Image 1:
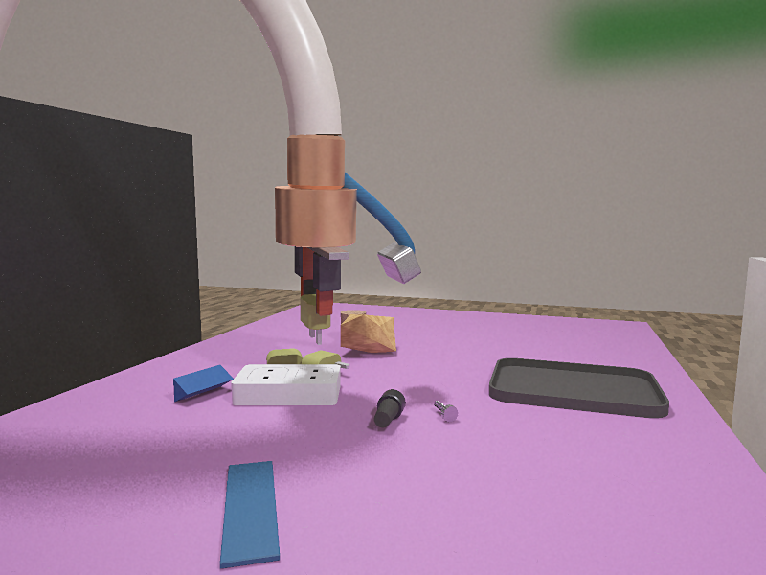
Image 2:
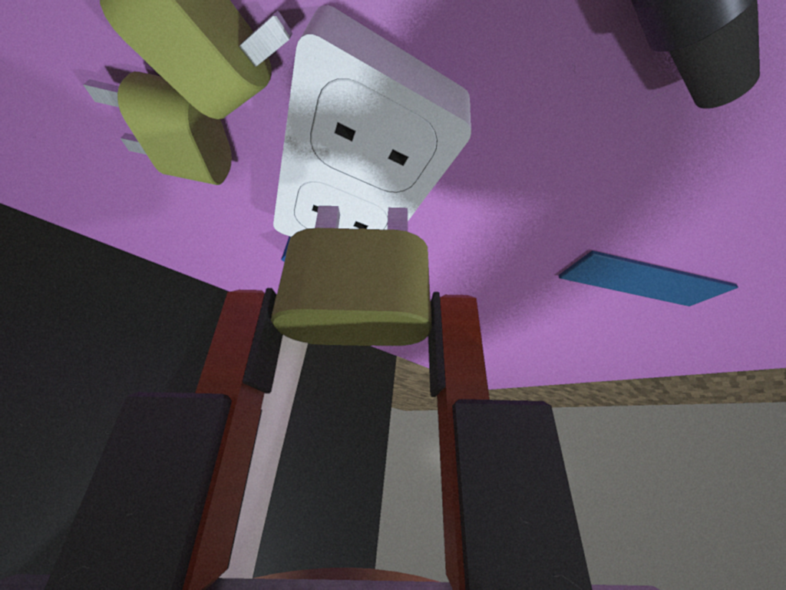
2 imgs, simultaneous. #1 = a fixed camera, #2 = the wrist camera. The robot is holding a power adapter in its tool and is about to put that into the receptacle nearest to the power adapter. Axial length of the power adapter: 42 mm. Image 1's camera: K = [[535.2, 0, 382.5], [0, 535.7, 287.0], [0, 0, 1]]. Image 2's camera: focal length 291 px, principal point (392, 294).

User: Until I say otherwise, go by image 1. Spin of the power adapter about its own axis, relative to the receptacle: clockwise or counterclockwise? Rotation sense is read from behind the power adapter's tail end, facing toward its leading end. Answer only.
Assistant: counterclockwise

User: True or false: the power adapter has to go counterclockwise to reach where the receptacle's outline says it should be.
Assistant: False.

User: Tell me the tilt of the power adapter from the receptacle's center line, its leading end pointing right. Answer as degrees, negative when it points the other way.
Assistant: -0.8

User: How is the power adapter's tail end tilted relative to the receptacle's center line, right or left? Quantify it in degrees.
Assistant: 0.8° right

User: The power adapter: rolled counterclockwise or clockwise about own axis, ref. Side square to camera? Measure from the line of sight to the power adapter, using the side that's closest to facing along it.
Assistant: counterclockwise

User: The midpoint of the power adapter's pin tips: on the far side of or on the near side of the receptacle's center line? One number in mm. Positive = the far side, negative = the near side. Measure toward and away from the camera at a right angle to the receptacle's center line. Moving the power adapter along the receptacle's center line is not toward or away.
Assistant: -2

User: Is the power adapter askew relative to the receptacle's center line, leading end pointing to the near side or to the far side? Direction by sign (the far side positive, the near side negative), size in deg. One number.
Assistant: +5.0
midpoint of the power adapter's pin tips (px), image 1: (315, 340)
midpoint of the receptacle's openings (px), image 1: (314, 373)
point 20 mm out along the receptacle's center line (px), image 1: (314, 354)
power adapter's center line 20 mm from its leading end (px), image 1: (315, 320)
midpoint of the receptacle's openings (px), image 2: (372, 145)
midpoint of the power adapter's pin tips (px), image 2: (363, 209)
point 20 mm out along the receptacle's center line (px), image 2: (364, 181)
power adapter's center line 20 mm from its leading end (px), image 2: (359, 261)
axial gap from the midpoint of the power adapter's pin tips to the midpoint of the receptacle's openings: 34 mm
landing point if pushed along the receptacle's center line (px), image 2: (377, 143)
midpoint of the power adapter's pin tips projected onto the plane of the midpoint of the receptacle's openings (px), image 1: (315, 374)
